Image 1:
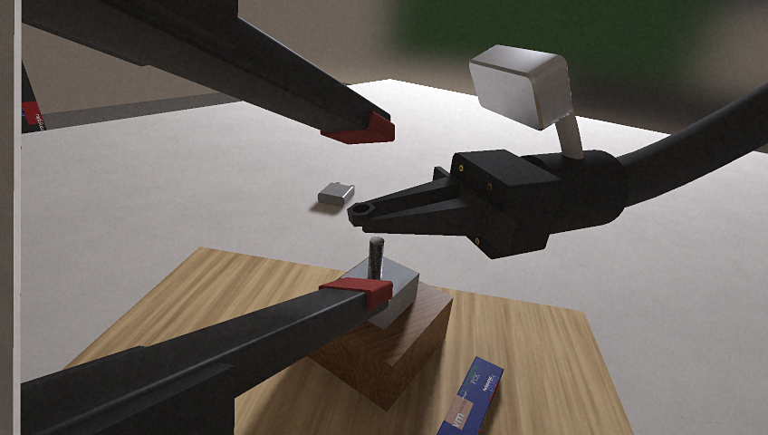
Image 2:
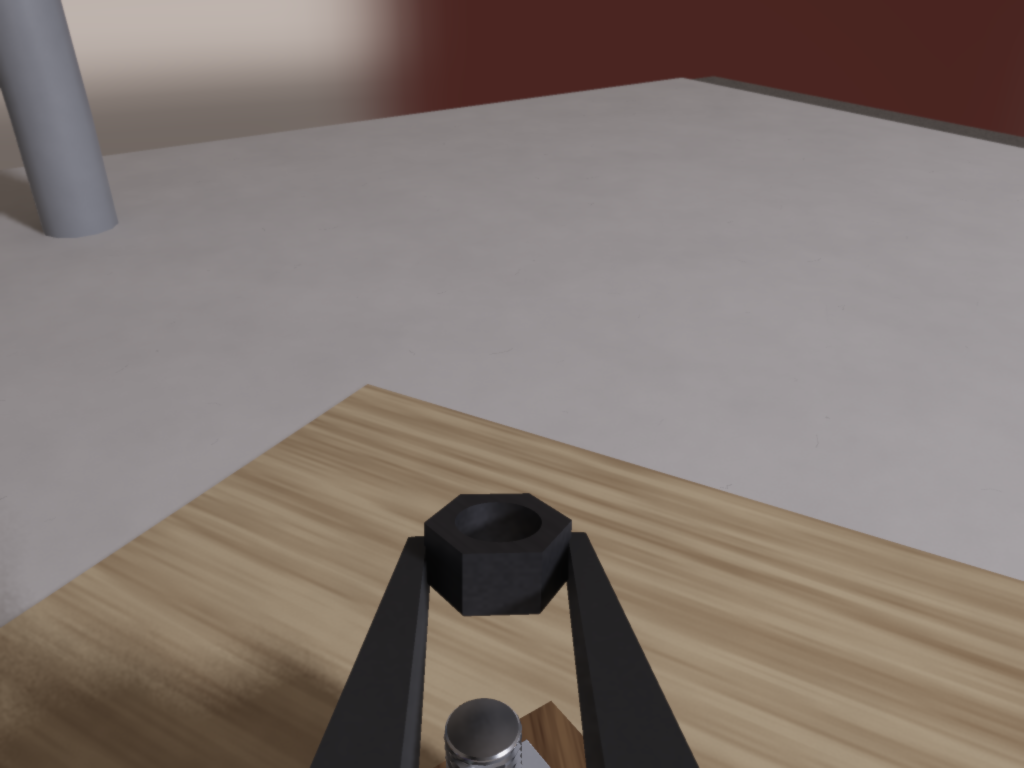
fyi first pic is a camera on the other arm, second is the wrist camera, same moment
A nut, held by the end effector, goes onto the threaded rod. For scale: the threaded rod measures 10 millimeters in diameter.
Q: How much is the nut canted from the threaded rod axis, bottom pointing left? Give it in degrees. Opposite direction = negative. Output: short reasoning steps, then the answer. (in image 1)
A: Bottom at (363, 220)
10 mm back along its center line: (360, 206)
If it were straight, that would be at (363, 206)
The difference has a component of 3.0 px left
At about 1.61 px/mm, that's 3.0 / 1.61 = 1.9 mm
Its back end leans asin(1.9 / 10) = 11° that way, so its bottom points right
Answer: -11

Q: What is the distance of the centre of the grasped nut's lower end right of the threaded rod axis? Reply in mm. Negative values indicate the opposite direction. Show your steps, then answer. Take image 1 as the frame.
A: Bottom at (363, 220), threaded rod at (377, 240)
Gap along the axis ≈ 15.3 mm
Pushed straight on, it lands at (362, 240)
Its miss has a component of 14.9 px left
Scale that way ≈ 1.52 px/mm
Offset = 14.9 / 1.52 = 9.8 mm
Answer: -9.8

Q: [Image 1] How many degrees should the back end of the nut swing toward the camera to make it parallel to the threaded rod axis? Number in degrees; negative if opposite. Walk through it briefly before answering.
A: If it were straight, the nut would be seen about 61° from end-on
It's seen about 59° from end-on
Its back end leans 61 - 59 = 2° toward the camera, so its bottom points away from the camera
Answer: -2

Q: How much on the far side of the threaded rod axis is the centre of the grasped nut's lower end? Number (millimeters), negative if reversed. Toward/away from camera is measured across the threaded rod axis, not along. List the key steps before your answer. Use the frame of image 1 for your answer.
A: Image 1: bottom at (363, 220), threaded rod at (377, 240)
Image 2: bottom at (497, 581), threaded rod at (482, 726)
Let g be the gap along the axis, d the offset away from image 1's camera, and s the offset to the right in image 1
s ≈ -9.8 mm
In image 1 it looks 12.0 mm out along the axis: 0.85 g + 0.53 d + 0.01 s = 12.0
In image 2 it looks 2.6 mm across the axis (right is positive): 0.92 d - 0.4 s = 2.6
Solving: g = 15.1 mm, d = -1.4 mm
Answer: -1.4
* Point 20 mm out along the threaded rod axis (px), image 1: (379, 213)
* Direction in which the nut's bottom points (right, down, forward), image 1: [0.12, 0.85, 0.51]
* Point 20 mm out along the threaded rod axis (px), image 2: (478, 607)
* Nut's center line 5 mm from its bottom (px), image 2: (498, 546)
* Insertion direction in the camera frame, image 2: [0.01, 0.88, 0.48]
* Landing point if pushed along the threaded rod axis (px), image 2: (499, 667)

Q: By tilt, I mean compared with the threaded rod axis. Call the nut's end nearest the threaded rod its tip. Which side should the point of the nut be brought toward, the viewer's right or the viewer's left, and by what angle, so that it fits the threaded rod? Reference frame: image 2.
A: The viewer's right, 2°

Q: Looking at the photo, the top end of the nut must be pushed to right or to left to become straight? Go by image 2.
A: left

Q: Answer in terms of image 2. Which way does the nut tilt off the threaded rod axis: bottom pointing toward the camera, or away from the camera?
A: Toward

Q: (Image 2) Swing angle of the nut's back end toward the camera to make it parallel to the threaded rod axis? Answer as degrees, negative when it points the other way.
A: 11
